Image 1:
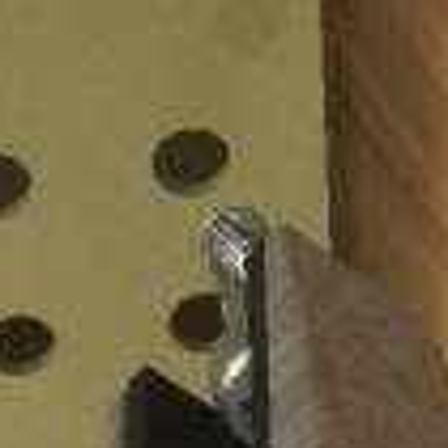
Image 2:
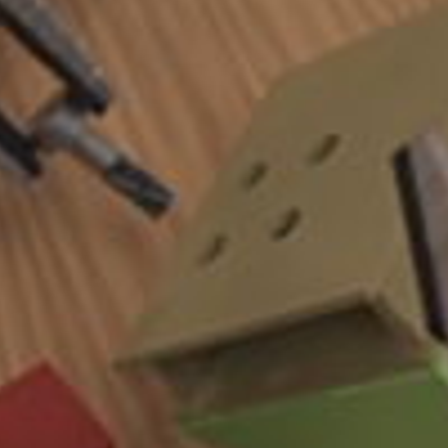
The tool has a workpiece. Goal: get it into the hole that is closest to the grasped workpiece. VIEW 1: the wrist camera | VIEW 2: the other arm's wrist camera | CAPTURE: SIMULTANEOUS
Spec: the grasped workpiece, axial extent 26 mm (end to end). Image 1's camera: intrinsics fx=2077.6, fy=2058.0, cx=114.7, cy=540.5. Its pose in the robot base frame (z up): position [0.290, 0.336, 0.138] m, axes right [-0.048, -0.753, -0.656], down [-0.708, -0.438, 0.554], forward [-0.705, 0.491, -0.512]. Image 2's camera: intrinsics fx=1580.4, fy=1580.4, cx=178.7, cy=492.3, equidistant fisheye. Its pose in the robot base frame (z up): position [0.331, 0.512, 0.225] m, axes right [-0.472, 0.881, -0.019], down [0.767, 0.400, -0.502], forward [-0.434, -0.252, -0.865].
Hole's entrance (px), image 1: [191, 162]
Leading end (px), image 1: [233, 235]
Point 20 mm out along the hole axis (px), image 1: [214, 292]
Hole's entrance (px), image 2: [209, 250]
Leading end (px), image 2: [163, 207]
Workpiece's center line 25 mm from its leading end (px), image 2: [48, 115]
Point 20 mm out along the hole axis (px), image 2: [128, 168]
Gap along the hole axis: 10 mm
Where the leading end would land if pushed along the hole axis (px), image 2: [203, 247]
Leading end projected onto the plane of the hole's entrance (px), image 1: [221, 173]
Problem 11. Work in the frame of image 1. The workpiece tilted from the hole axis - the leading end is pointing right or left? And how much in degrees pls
Left, 4°
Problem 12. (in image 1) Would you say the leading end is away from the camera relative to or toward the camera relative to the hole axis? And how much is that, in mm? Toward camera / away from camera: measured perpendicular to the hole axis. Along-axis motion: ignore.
Away, 2 mm
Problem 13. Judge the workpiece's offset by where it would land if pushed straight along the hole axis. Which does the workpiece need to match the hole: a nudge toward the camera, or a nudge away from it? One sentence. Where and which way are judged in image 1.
It needs a nudge toward the camera.
